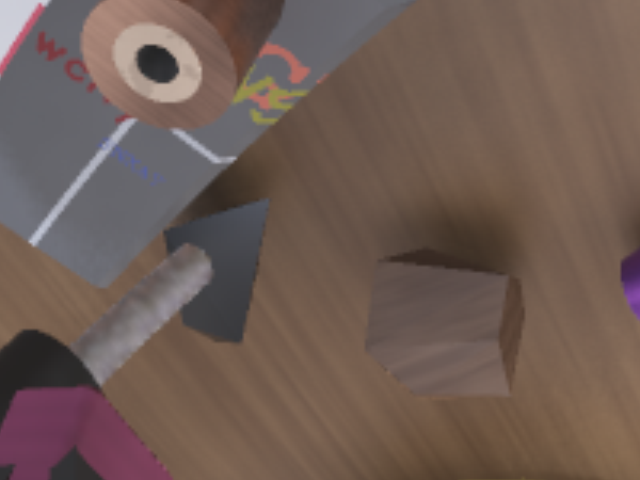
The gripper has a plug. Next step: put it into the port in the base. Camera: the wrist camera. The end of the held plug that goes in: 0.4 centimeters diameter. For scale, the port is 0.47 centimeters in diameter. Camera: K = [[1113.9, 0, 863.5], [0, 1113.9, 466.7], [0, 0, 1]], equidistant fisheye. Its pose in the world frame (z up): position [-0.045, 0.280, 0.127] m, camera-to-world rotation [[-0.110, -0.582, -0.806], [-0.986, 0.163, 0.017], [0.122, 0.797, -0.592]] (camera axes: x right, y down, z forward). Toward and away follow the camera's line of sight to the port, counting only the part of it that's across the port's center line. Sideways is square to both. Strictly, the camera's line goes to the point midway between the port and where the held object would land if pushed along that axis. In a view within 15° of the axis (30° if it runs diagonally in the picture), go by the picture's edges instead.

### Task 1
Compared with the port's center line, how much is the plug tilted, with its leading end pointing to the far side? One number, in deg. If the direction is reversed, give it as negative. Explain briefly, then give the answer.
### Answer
If it were straight, the plug would be seen about 55° from end-on
It's seen about 54° from end-on
Its back end leans 55 - 54 = 1° to the near side, so its leading end points to the far side
So: 1

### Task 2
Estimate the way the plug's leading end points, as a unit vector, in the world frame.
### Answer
[-0.24, -0.30, -0.92]

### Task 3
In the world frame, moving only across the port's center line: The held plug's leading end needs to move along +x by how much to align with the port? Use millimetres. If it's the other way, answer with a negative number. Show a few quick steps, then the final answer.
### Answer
Move right ≈ -12.3 mm, along [-0.81, -0.59, 0.03]
Move to the far side ≈ 0.4 mm, along [-0.59, 0.80, -0.14]
x: -12.3 × -0.81 + 0.4 × -0.59 = 9.7 mm
So: 9.7

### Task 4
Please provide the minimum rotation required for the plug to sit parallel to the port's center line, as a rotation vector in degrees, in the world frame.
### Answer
[10, -17, 3]

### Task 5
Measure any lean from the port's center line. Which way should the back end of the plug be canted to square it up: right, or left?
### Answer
It should be canted right.

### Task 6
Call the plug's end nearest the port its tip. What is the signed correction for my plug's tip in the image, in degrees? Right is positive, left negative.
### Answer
-20°
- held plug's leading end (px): [199, 260]
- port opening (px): [157, 63]
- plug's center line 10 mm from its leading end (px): [124, 328]
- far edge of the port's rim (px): [149, 79]
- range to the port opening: 11.1 cm
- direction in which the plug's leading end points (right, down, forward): [0.21, -0.64, 0.74]
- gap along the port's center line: 17.4 mm
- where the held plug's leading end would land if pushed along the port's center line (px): [265, 123]
